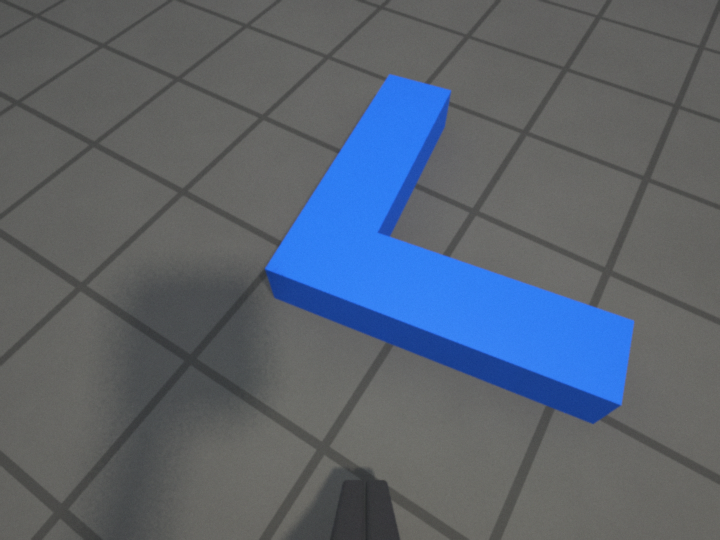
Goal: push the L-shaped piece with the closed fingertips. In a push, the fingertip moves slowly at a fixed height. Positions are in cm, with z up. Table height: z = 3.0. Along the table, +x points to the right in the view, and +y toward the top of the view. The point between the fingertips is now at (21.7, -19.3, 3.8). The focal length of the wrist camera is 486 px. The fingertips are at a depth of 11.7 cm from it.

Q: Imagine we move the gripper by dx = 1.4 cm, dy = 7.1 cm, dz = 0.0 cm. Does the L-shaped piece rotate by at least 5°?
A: No.

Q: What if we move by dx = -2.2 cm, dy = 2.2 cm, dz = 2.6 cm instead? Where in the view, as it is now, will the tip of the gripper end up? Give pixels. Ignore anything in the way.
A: (263, 369)
